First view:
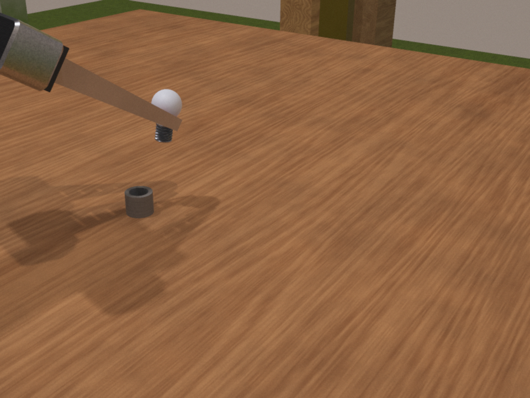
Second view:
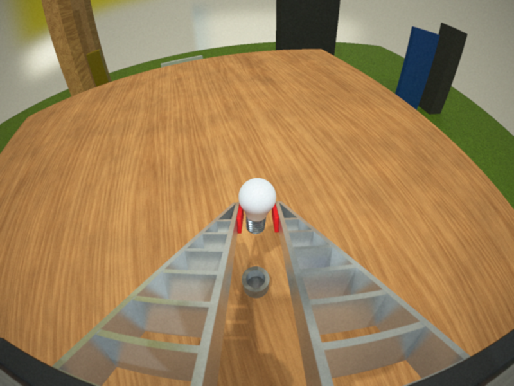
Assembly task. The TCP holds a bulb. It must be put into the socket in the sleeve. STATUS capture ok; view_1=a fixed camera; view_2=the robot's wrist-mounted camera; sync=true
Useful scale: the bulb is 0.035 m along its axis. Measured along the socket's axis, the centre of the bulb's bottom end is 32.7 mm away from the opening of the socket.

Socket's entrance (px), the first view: (138, 191)
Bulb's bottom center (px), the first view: (163, 140)
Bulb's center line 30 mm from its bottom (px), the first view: (167, 97)
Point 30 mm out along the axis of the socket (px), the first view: (135, 150)
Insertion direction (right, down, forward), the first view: [-0.02, 0.90, 0.43]
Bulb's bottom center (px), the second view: (255, 227)
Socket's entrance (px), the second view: (255, 278)
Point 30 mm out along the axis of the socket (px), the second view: (254, 260)
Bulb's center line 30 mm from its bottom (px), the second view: (257, 189)
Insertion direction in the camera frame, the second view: [0.02, 0.66, 0.75]
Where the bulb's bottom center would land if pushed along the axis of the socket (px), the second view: (256, 251)
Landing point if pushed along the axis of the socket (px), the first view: (165, 184)
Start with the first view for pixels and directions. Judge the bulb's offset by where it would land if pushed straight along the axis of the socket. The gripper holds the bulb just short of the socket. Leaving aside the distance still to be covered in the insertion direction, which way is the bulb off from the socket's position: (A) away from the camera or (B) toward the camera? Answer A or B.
A
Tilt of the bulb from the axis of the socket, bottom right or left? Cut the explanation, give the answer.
Left
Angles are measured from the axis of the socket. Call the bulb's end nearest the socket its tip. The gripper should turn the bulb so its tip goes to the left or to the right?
So the tip goes to the right.
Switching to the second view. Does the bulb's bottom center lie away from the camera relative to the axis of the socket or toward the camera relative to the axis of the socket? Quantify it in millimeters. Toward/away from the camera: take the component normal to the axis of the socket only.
Away, 21.0 mm
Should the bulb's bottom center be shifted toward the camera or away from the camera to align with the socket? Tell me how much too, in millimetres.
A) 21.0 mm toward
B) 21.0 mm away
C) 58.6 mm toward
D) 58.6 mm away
A
